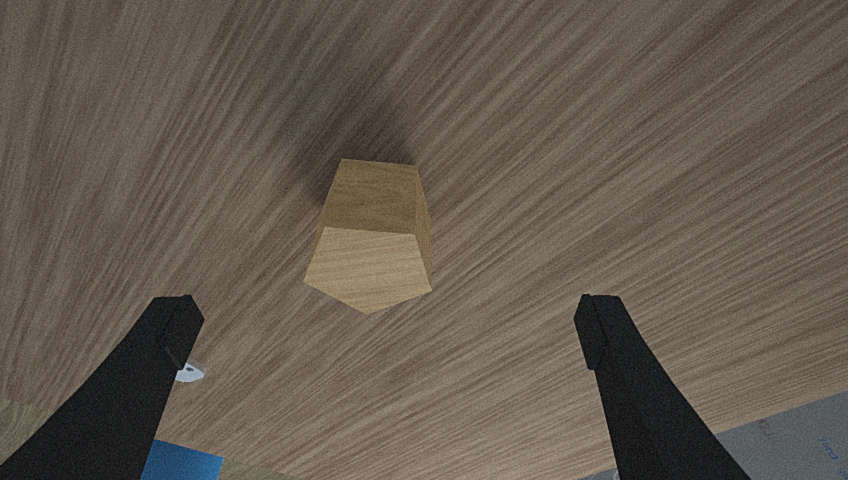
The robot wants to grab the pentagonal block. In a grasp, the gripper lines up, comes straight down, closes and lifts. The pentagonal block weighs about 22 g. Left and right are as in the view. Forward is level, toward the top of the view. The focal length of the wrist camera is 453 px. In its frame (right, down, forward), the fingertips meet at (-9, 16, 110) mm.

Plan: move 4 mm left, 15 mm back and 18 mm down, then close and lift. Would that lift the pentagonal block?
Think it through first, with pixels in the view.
Open fingertips: (224, 290) and (537, 289)
Their height above the table: 42 mm
Way in: clear.
Between the pads: nothing. They close 7 mm short of it.
Answer: No
